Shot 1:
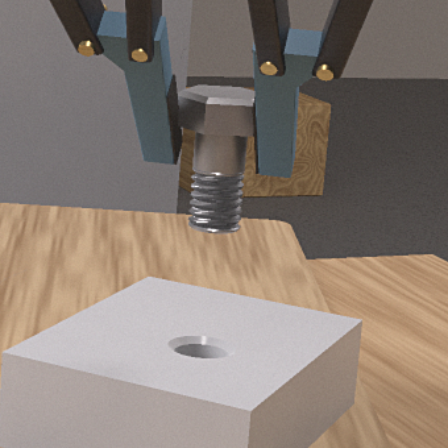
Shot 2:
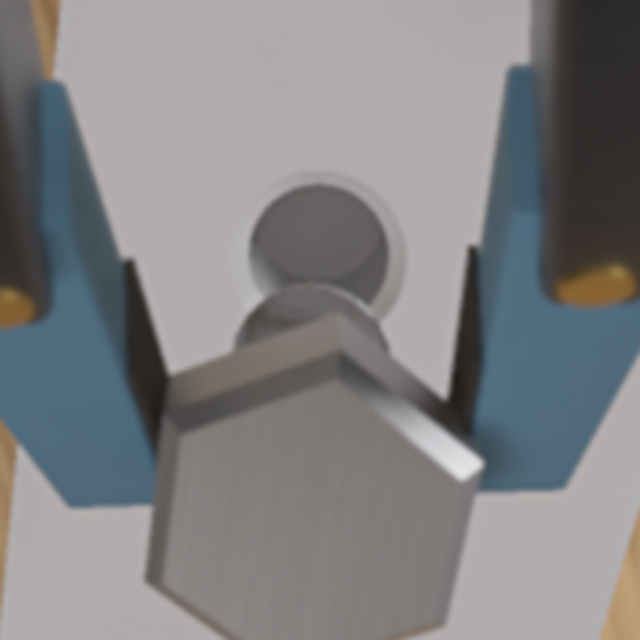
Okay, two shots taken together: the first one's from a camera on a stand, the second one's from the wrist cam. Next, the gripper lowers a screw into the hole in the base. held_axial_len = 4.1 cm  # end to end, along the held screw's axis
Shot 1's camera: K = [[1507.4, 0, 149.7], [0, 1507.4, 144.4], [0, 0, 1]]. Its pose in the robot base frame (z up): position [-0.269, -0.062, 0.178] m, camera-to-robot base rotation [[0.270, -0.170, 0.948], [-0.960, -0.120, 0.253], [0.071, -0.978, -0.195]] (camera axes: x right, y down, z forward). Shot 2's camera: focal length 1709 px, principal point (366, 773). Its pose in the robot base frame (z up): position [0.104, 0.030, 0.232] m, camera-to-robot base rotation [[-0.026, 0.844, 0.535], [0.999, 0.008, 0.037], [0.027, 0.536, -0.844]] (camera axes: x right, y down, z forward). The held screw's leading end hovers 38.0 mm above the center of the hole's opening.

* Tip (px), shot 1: (213, 227)
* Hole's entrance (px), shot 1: (201, 346)
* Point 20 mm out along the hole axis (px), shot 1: (206, 283)
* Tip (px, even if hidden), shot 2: (310, 359)
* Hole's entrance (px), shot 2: (318, 261)
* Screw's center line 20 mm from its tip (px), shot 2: (310, 433)
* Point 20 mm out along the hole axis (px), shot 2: (319, 313)
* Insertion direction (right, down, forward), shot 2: [-0.03, -0.54, 0.84]
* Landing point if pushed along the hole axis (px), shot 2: (310, 252)
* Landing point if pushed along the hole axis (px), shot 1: (204, 348)

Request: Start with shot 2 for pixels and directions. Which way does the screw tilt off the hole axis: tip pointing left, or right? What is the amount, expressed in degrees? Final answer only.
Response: 0.0 deg

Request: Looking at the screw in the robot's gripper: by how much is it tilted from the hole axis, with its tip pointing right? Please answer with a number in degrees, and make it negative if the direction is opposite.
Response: 0.0

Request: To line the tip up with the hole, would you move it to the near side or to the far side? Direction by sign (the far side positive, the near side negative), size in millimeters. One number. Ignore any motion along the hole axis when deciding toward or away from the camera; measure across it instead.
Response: 1.0

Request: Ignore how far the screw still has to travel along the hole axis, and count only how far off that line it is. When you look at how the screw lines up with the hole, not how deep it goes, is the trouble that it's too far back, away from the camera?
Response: No

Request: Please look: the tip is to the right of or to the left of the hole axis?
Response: Left

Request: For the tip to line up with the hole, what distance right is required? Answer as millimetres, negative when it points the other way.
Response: 0.9
